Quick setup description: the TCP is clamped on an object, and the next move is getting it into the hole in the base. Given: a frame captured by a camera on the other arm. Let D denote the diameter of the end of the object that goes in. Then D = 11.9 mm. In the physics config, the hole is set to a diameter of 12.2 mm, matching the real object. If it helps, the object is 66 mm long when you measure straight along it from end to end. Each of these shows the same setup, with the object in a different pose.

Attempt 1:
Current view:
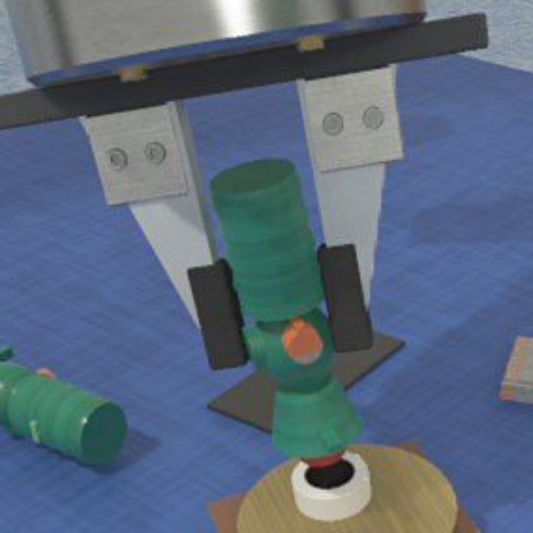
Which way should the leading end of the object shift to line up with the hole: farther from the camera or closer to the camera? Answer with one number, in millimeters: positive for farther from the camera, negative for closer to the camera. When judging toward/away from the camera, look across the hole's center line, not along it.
2.9
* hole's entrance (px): (329, 473)

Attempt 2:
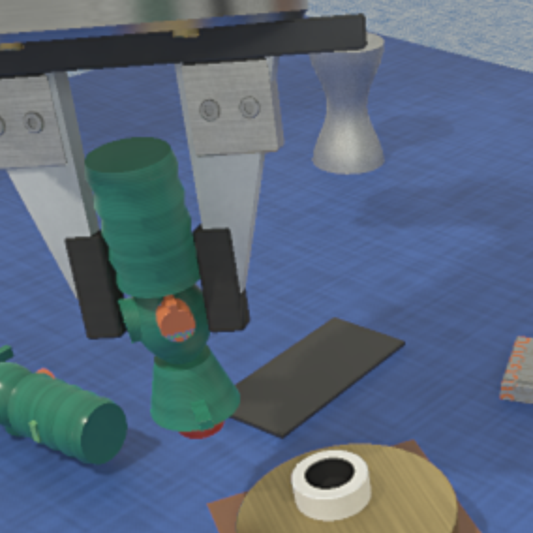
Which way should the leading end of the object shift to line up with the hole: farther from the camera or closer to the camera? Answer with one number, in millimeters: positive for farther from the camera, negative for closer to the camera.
-13.9
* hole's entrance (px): (329, 473)

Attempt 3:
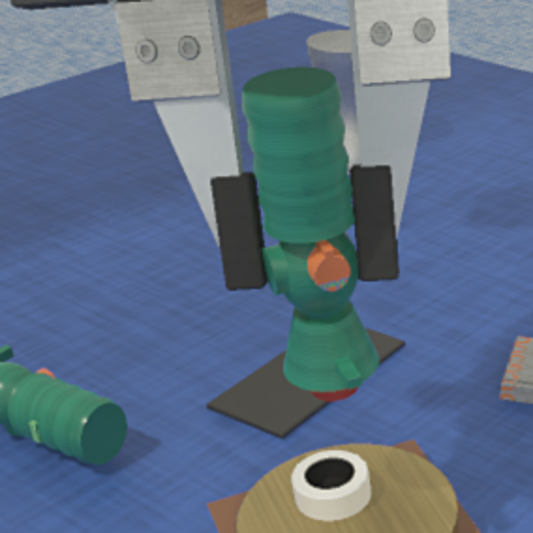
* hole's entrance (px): (329, 473)

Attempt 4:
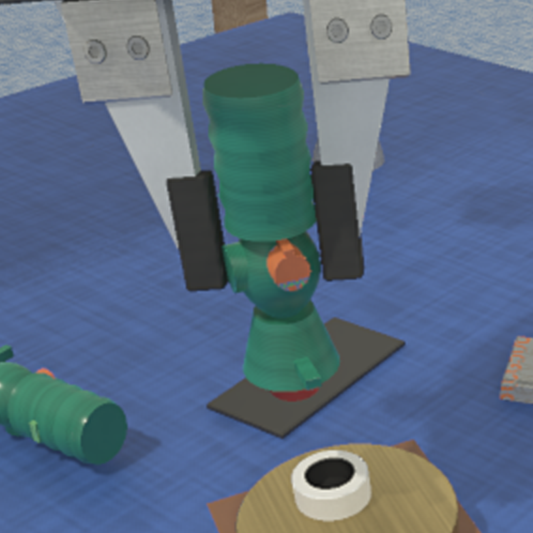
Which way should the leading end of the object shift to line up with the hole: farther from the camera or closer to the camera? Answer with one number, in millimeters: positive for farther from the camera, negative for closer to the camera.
0.4
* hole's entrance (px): (329, 473)

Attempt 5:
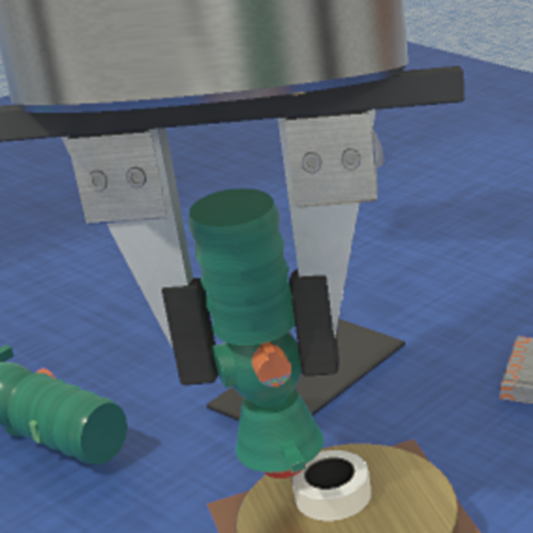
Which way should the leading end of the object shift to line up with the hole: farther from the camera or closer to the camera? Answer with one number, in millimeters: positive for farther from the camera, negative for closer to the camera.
-4.9
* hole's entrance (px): (329, 473)

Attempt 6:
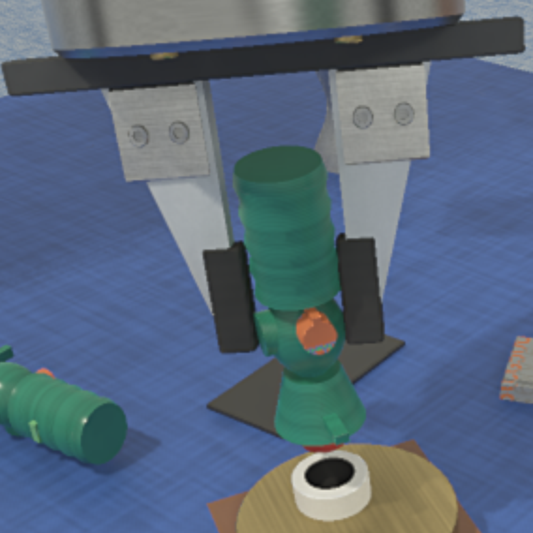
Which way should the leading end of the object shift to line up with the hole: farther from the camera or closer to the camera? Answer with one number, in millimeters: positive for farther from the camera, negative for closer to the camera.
0.0
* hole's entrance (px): (329, 473)

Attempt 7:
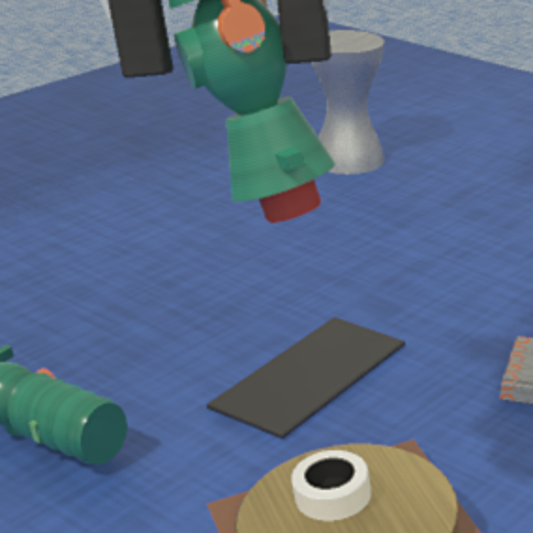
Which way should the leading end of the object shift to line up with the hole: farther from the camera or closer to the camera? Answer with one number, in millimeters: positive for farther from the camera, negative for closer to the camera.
-1.0
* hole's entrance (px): (329, 473)

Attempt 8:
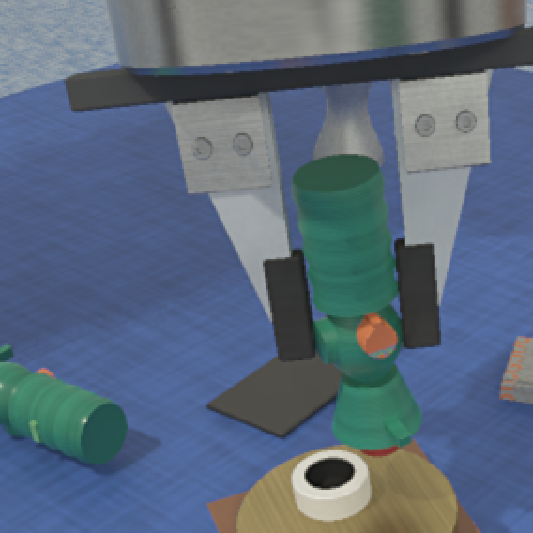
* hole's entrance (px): (329, 473)
